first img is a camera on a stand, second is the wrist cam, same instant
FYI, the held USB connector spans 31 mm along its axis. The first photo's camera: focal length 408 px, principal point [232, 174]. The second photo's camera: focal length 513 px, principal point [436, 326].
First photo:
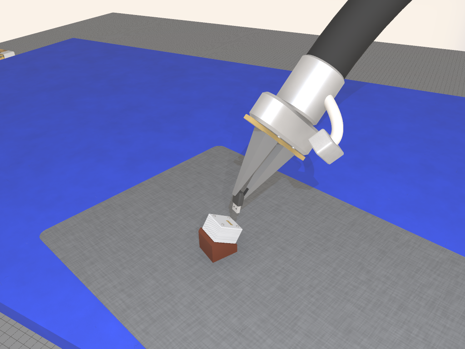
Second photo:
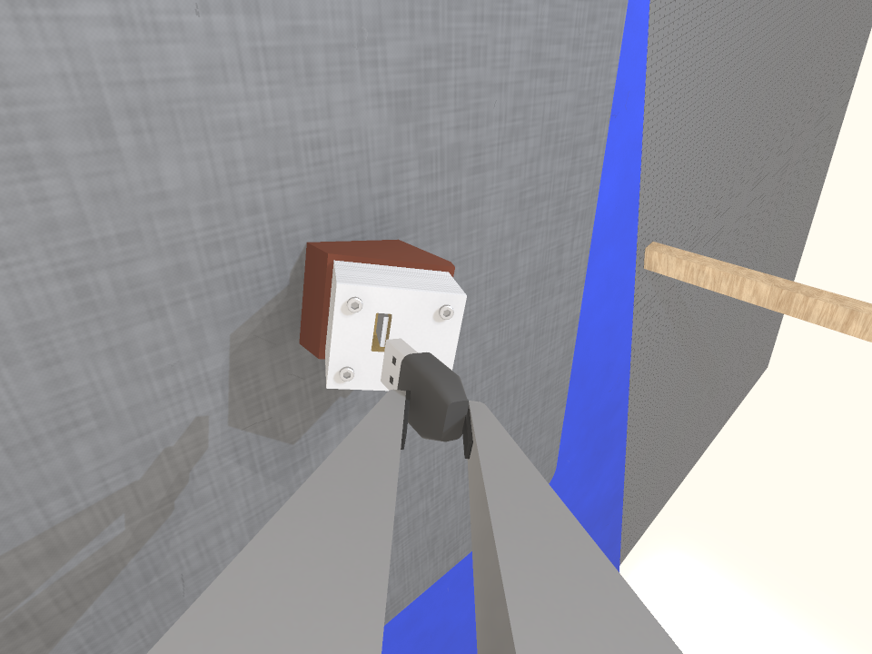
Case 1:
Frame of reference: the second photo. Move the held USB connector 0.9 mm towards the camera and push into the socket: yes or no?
No. That move goes the wrong way. Tilt the held USB connector's tail end 18 degrees left and 6 degrees towards the camera, pivoting on its tip. Shift the held USB connector 0.9 mm away from the camera. Then guide it straight in.
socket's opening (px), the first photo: [229, 222]
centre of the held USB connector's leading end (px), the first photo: [235, 210]
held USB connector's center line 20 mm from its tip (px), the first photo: [238, 198]
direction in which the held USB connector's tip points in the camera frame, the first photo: [-0.17, 0.88, 0.45]
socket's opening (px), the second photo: [381, 332]
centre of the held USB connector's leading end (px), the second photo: [390, 359]
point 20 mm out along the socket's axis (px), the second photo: [390, 364]
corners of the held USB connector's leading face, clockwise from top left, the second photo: [385, 339], [401, 337], [395, 379], [379, 381]
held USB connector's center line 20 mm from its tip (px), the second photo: [429, 397]
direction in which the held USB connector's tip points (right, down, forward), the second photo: [-0.52, -0.37, 0.77]
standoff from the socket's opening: 19.4 mm
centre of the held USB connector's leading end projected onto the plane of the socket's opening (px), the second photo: [381, 329]
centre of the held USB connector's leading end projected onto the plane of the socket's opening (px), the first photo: [229, 223]
